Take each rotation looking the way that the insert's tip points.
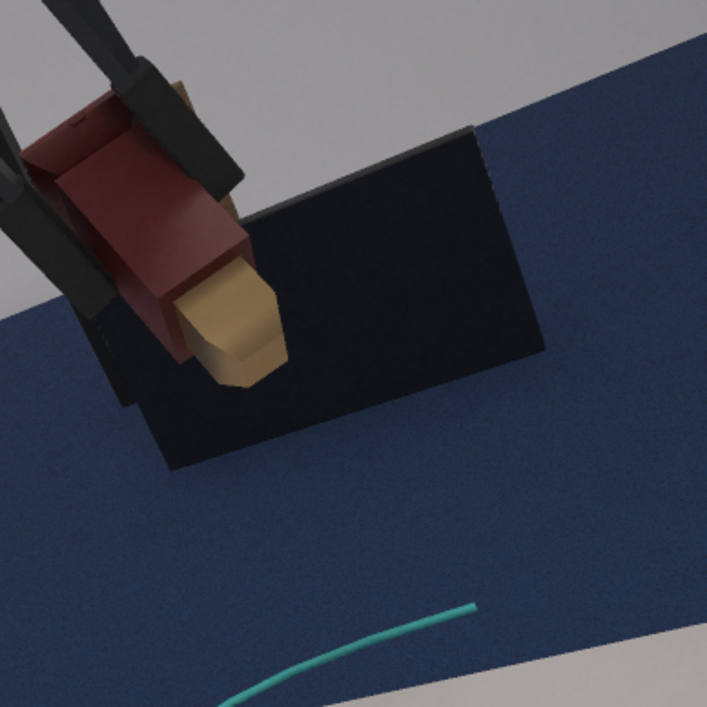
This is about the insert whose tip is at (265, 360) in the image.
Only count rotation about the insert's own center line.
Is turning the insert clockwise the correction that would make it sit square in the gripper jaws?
yes
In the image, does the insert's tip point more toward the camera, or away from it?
toward
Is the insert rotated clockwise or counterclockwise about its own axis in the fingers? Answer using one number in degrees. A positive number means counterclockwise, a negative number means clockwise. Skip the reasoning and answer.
17
